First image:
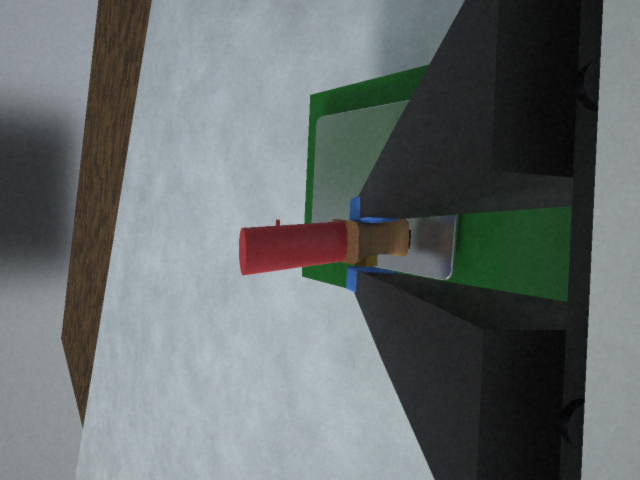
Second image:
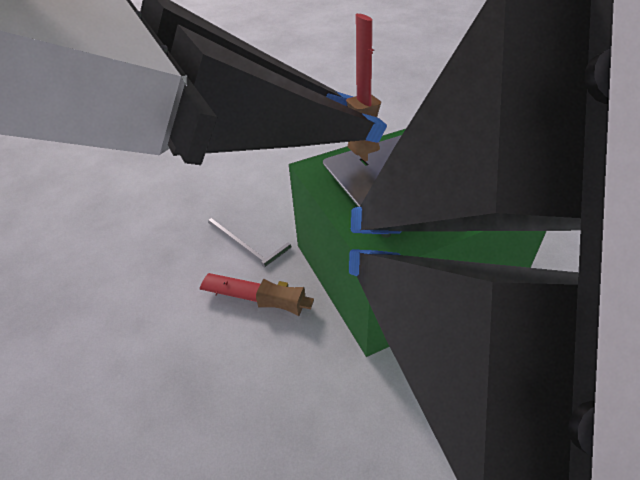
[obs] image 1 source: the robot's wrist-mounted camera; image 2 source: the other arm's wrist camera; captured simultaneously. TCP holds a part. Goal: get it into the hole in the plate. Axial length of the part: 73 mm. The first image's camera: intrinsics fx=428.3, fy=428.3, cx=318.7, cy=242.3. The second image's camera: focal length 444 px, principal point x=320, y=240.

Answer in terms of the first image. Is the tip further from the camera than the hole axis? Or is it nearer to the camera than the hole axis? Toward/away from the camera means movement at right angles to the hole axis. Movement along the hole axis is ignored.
Nearer
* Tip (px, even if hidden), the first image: x=405, y=234
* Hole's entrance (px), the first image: x=408, y=239
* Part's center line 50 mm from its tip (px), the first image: x=304, y=245
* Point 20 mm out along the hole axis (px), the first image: x=374, y=240
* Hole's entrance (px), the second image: x=363, y=161
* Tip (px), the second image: x=363, y=158
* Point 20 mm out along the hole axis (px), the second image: x=364, y=130
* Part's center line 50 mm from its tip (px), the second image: x=363, y=67
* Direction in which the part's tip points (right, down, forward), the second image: [0.06, 0.75, 0.66]
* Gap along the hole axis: 0.41 cm
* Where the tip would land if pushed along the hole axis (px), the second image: x=363, y=164
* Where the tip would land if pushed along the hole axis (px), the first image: x=411, y=234

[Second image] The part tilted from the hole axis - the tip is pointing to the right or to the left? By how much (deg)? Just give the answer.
Right, 1°
